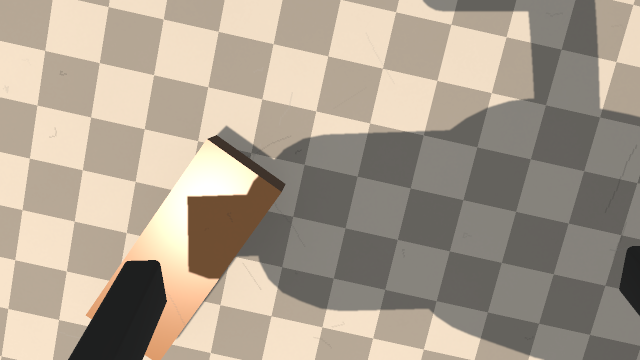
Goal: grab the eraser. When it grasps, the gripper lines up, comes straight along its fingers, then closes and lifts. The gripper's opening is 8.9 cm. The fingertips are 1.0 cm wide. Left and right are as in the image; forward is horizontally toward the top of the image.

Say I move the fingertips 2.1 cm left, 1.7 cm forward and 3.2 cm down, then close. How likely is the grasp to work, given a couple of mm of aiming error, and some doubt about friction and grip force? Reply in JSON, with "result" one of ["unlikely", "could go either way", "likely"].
{"result": "unlikely"}

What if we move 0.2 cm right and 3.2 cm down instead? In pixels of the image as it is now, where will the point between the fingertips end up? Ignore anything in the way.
(385, 233)

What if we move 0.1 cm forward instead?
(390, 266)

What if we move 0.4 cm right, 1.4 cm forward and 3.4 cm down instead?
(393, 176)
